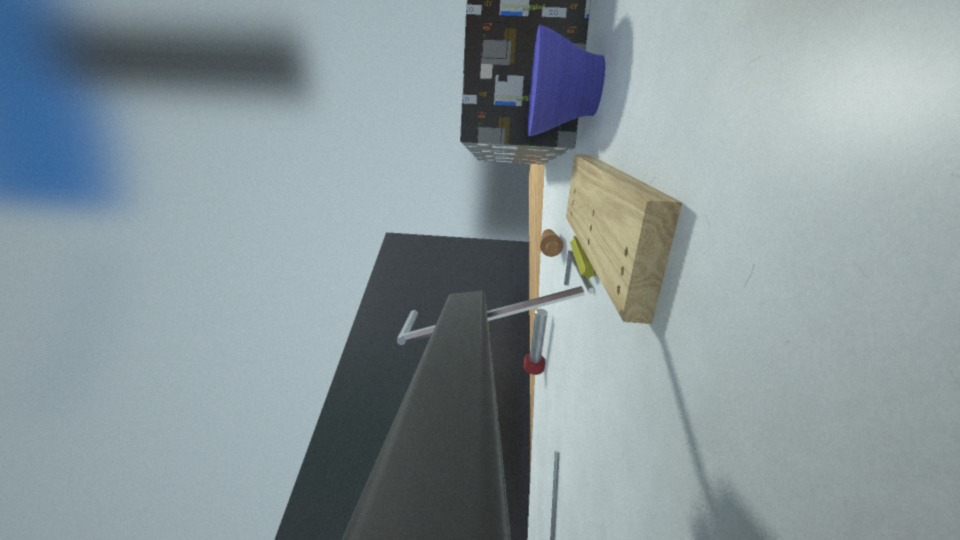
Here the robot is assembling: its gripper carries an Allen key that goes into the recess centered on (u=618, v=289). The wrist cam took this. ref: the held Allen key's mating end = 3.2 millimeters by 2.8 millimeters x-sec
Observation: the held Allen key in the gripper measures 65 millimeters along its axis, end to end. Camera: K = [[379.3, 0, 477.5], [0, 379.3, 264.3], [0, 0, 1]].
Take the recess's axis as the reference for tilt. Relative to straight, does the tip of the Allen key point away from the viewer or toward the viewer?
toward
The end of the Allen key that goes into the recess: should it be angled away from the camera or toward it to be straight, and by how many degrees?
Away from the camera, 4°
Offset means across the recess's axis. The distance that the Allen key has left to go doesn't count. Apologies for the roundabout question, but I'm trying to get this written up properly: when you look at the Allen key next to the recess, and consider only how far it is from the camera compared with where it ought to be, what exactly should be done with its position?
Move it closer to the camera
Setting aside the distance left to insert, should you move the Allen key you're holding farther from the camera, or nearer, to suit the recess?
Nearer
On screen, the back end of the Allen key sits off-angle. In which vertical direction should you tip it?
Up
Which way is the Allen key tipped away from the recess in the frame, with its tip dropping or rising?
rising
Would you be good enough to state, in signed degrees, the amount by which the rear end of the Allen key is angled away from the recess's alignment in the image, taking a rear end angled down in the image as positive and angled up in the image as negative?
+19°
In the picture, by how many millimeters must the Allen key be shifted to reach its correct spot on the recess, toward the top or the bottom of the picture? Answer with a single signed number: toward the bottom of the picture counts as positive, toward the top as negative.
-1.0 mm
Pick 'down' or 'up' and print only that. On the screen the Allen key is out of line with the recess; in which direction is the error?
down
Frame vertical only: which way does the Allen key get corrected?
Toward the top
